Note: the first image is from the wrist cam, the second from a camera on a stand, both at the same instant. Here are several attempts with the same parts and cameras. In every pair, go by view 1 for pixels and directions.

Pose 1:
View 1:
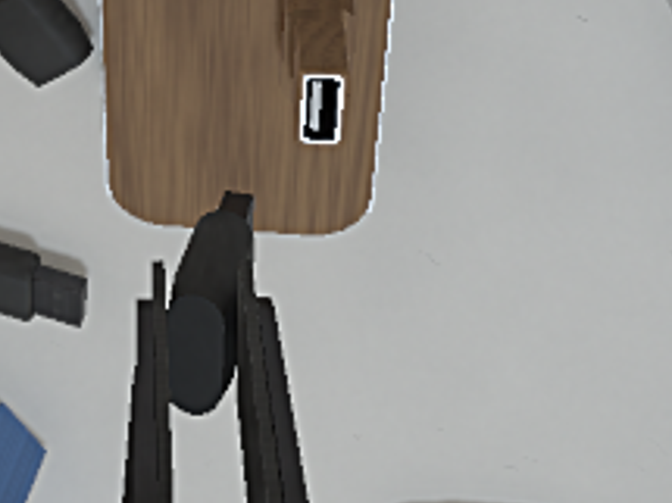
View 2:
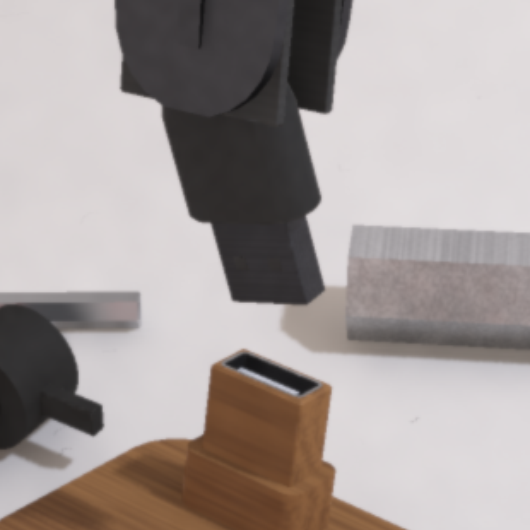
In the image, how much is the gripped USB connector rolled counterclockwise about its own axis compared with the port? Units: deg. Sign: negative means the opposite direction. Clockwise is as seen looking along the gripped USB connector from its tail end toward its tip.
+1
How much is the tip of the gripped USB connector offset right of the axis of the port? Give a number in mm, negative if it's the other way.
-13.1
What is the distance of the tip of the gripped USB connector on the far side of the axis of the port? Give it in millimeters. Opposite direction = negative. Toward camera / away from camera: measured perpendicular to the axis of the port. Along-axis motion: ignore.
+6.9
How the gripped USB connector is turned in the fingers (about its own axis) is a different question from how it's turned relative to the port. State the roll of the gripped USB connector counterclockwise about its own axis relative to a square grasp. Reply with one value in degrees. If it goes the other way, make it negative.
-3

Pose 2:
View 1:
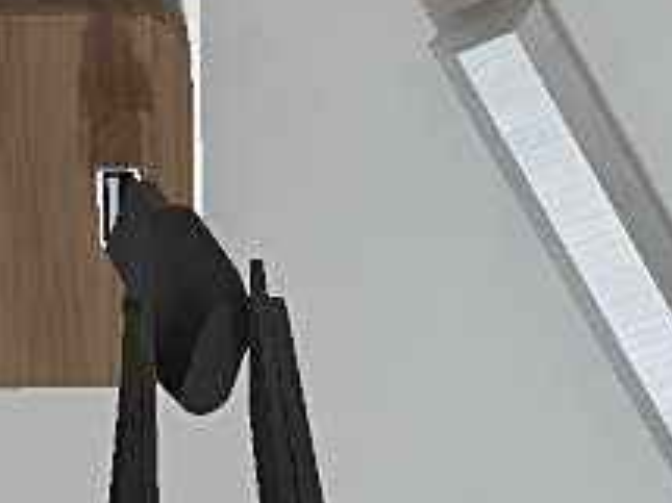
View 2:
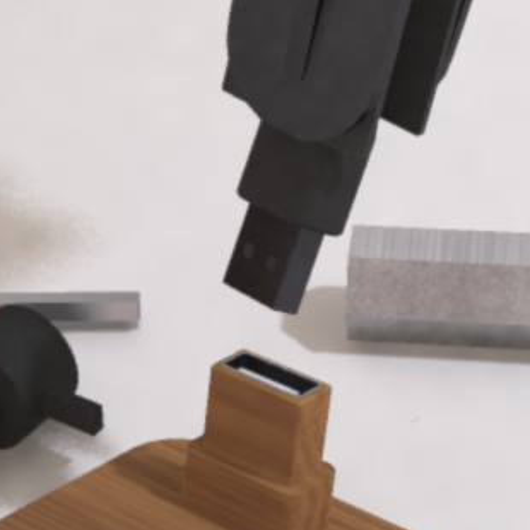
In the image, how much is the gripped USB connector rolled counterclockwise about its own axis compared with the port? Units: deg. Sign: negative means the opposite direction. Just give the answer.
-19
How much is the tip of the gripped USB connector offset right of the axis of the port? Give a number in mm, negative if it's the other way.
+1.6
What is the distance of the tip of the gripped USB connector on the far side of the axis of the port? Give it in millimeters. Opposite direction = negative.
-4.7
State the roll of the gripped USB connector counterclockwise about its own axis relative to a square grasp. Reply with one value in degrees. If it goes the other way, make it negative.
-20

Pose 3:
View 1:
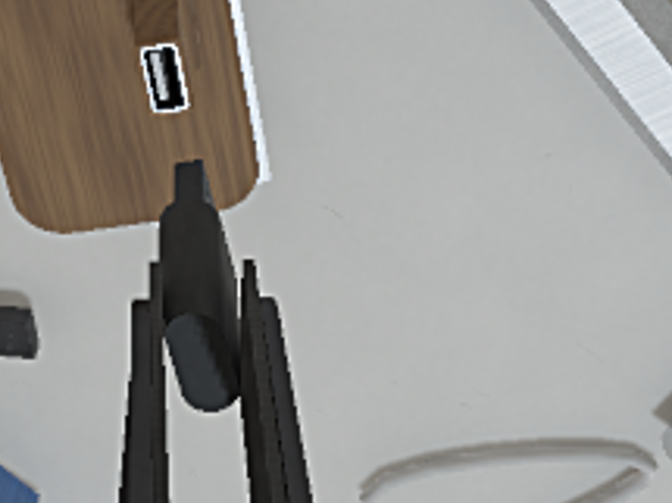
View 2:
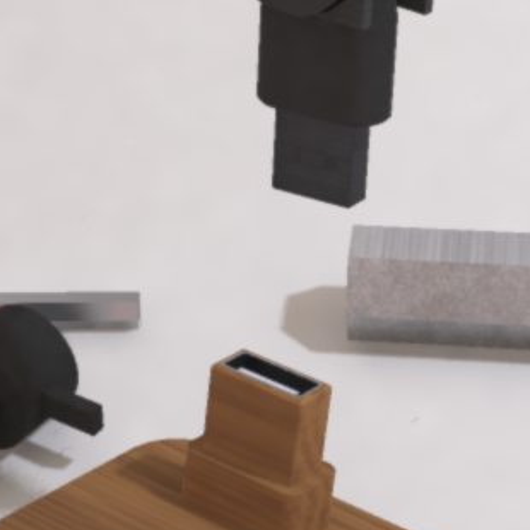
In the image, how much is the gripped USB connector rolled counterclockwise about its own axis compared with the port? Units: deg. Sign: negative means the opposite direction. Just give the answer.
+3
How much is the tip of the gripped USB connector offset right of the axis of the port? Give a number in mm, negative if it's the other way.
+3.7
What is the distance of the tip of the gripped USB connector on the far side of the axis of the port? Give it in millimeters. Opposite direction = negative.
+1.2
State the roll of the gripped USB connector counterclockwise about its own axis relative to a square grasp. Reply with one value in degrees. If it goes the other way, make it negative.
+13

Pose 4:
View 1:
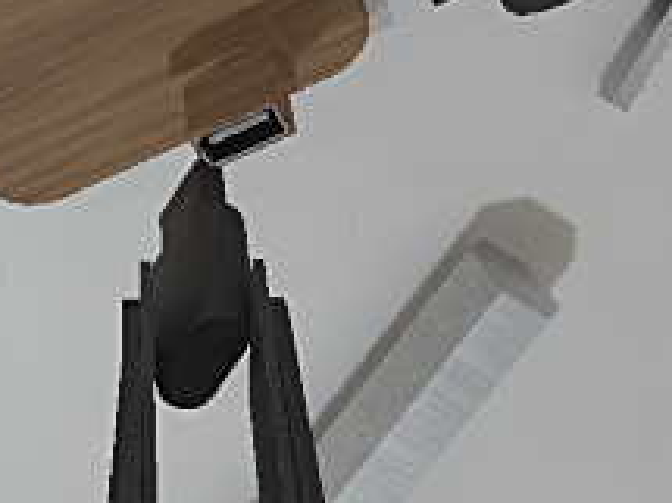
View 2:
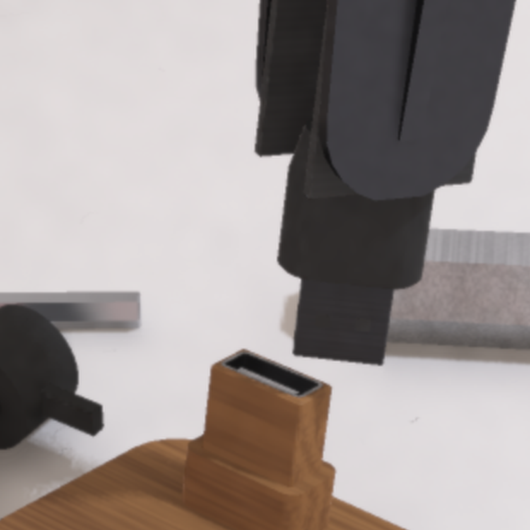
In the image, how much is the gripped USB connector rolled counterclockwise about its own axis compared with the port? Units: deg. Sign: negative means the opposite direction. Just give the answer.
+34
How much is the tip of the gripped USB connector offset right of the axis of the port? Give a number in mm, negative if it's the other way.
-8.4
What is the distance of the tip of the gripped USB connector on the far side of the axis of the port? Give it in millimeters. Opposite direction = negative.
+4.3
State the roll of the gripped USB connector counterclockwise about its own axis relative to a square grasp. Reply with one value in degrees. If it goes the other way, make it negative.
-28

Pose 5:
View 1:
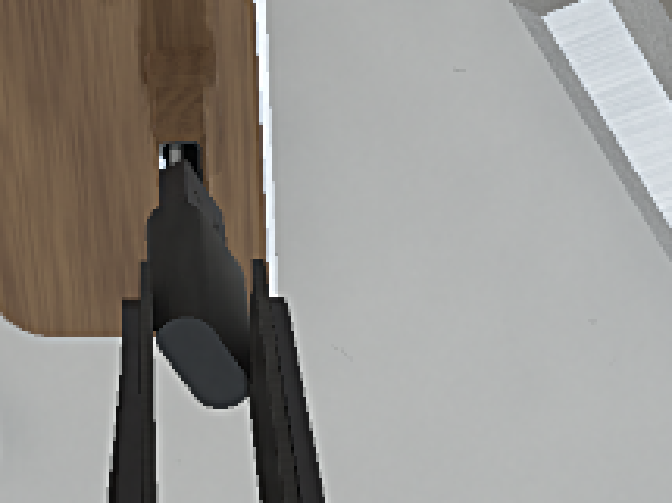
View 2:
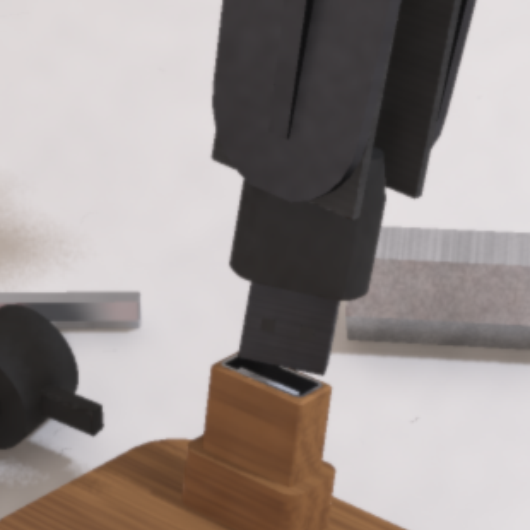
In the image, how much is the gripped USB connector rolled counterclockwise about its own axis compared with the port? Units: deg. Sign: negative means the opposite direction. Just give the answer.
+26
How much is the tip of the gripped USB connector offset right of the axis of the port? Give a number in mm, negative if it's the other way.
+1.3
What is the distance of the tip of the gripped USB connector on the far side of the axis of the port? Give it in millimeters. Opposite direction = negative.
+0.7
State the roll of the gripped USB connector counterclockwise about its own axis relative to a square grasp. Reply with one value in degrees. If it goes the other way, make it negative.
+29
